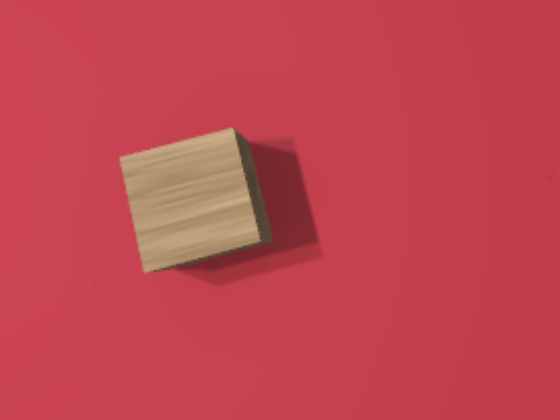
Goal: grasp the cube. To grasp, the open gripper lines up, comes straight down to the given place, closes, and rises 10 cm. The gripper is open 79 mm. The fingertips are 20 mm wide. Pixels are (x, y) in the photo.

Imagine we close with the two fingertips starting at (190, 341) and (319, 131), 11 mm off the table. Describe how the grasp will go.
It slips out as the fingers close.
